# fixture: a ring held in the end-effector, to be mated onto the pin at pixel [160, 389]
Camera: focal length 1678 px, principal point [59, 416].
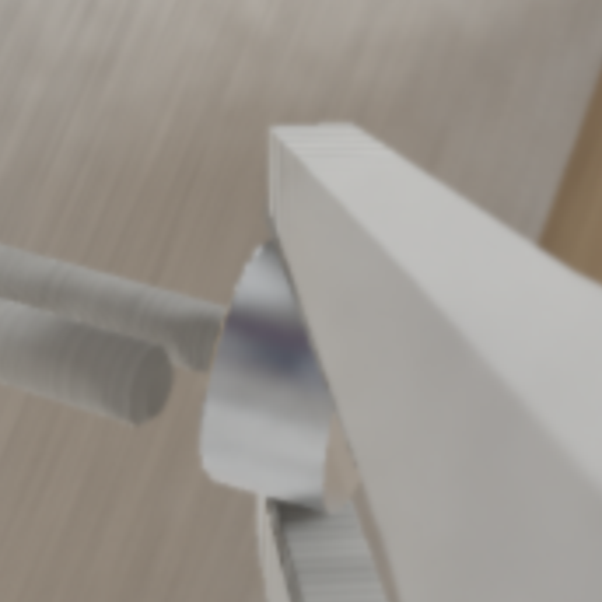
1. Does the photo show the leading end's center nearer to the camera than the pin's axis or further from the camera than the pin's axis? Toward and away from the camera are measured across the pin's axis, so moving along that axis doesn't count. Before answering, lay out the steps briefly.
Leading end at [247, 358], pin at [160, 389]
Gap along the axis ≈ 0.9 mm
Pushed straight on, it lands at [238, 355]
Its miss has a component of 65.2 px further from the camera
Scale that way ≈ 4.45 px/mm
Offset = 65.2 / 4.45 = 14.7 mm
Answer: Further
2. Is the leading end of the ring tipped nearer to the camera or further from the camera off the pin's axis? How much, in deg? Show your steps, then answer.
Leading end at [247, 358]
10 mm back along its center line: [363, 389]
If it were straight, that would be at [361, 391]
The difference has a component of 2.2 px further from the camera
At about 3.31 px/mm, that's 2.2 / 3.31 = 0.7 mm
Its back end leans asin(0.7 / 10) = 4° that way, so its leading end points nearer to the camera
Answer: Nearer, 4 degrees
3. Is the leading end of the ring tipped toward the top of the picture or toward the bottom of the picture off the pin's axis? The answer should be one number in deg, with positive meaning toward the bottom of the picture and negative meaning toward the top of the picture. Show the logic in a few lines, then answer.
Leading end at [247, 358]
10 mm back along its center line: [363, 389]
If it were straight, that would be at [361, 391]
The difference has a component of 3.0 px toward the top of the picture
At about 12.41 px/mm, that's 3.0 / 12.41 = 0.2 mm
Its back end leans asin(0.2 / 10) = 1° that way, so its leading end points toward the bottom of the picture
Answer: 1
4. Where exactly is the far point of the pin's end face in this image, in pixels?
[170, 391]
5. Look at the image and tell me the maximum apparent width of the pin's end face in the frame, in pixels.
59 px
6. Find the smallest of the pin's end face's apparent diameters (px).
22 px
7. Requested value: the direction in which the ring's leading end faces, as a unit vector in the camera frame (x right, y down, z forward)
[-0.90, -0.26, 0.36]
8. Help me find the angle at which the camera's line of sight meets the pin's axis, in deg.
68 degrees
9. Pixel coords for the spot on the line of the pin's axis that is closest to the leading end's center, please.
[170, 392]
